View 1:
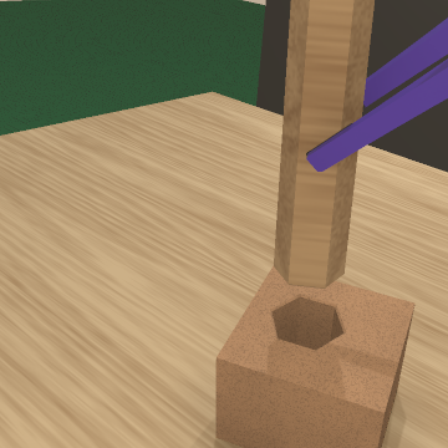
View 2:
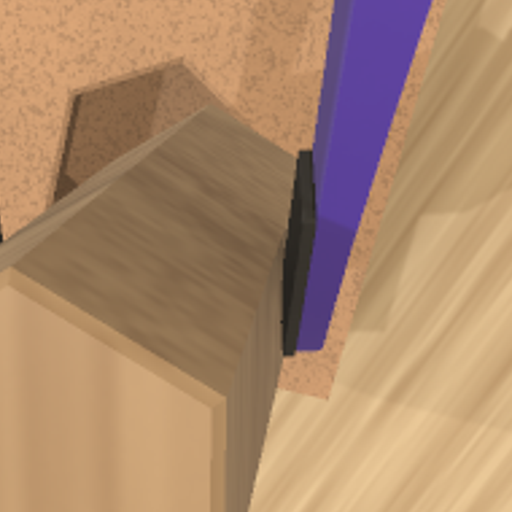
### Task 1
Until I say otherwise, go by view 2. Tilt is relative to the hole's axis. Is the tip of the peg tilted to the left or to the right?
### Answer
The tip is tilted to the right.
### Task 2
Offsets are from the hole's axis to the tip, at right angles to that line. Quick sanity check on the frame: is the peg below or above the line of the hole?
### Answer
Below
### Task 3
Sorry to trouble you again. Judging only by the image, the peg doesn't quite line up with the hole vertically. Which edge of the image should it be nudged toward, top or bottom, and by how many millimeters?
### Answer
Top, 1.6 mm
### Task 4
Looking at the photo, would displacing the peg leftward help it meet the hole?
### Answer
Yes
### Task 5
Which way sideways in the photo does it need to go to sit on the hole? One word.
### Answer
left
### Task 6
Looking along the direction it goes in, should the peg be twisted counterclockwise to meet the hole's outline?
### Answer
No.
